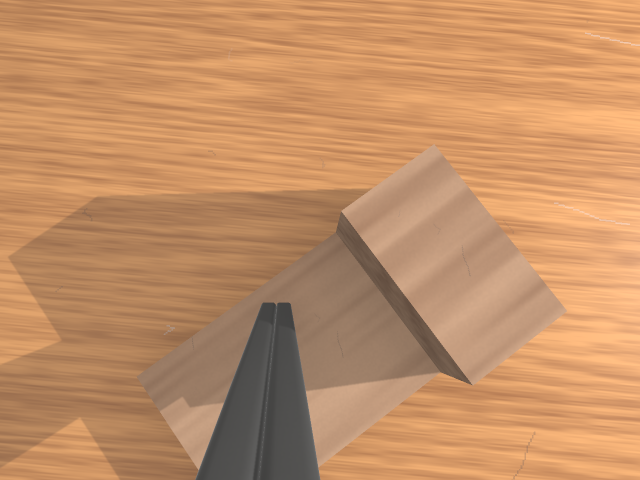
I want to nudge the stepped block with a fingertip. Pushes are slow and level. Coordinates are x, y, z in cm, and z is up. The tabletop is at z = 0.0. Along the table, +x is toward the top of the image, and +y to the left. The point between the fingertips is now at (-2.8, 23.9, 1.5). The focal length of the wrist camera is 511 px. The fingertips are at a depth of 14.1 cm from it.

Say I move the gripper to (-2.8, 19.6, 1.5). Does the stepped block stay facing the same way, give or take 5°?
Yes

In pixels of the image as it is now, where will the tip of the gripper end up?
(429, 314)

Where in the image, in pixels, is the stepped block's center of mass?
(372, 312)

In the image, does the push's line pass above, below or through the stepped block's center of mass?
Through it

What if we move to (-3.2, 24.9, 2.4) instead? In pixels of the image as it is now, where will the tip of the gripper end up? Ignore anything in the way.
(233, 327)

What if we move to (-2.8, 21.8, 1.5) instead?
(349, 315)

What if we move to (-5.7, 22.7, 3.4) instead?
(319, 441)
